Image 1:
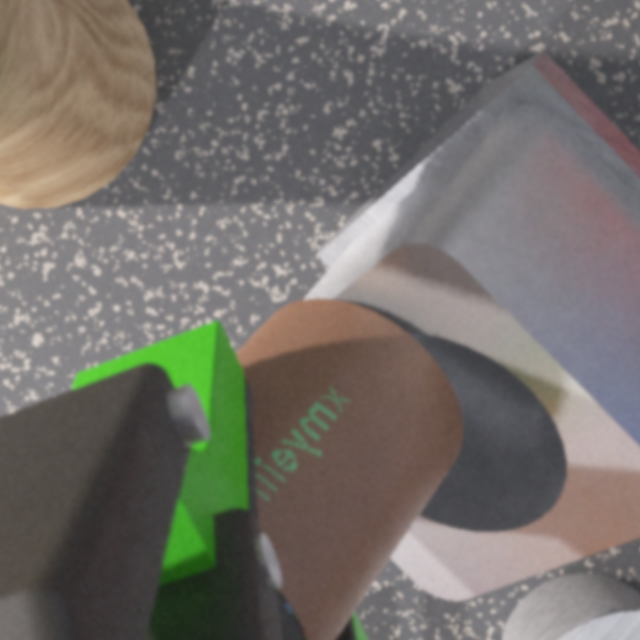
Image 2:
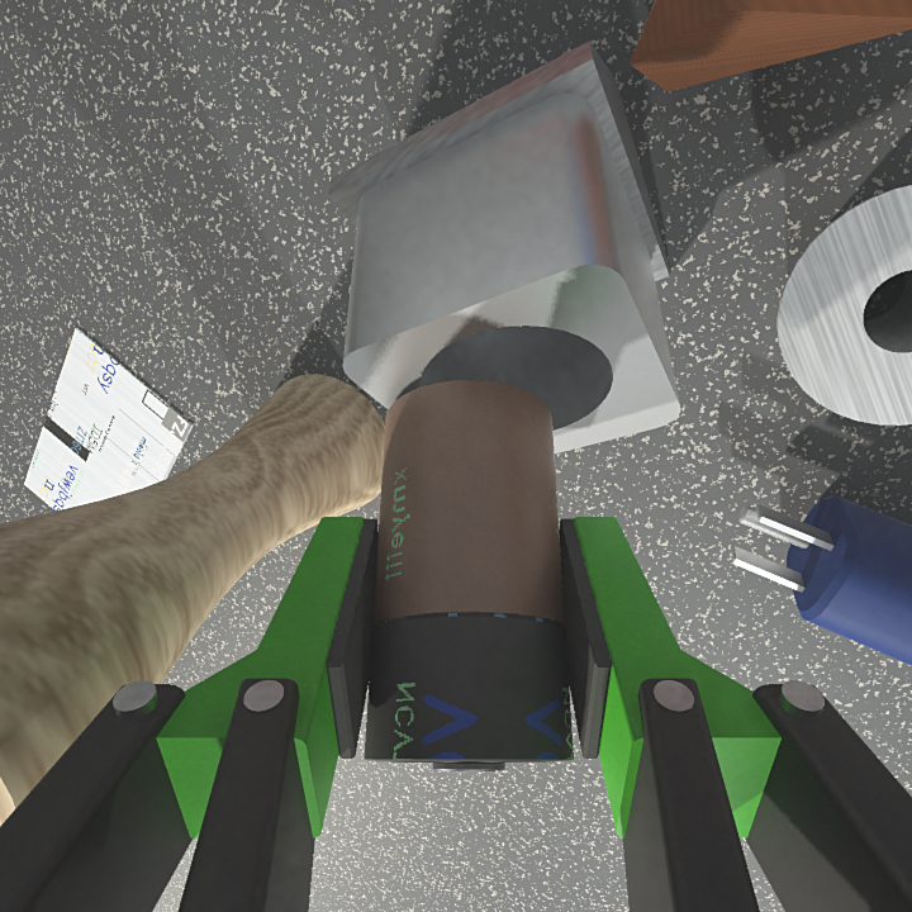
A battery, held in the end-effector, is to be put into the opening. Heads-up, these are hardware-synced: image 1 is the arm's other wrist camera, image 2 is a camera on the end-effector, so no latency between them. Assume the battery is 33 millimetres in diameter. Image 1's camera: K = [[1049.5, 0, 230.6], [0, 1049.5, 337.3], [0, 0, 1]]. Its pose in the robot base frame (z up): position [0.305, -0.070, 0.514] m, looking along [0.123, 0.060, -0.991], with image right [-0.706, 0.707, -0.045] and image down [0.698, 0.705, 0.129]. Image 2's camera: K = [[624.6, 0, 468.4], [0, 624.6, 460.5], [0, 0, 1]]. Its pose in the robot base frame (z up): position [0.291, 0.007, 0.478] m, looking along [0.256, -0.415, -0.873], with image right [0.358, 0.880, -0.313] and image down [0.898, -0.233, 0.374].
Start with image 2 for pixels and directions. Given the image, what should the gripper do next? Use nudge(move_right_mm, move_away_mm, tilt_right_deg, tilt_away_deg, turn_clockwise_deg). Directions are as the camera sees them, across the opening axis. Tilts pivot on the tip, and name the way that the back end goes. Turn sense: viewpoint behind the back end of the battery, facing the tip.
nudge(9.3, -9.1, 1, -3, 0)
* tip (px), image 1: (356, 394)
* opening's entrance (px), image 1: (439, 437)
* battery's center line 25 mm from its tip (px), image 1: (262, 509)
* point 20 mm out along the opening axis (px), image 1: (380, 535)
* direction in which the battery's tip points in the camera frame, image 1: [0.55, -0.56, 0.62]
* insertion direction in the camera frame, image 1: [0.51, -0.57, 0.64]
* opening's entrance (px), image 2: (515, 388)
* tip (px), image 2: (468, 422)
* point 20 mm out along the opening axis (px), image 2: (521, 484)
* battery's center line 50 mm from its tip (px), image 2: (468, 687)
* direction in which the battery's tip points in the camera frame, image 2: [0.00, -0.91, 0.42]
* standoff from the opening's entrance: 1.5 mm
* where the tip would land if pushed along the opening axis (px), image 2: (468, 416)
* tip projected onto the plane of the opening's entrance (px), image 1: (361, 388)

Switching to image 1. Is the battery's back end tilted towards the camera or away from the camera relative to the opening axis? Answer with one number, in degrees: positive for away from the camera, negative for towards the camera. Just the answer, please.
1

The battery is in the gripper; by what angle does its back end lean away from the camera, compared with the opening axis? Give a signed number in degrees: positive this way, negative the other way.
1
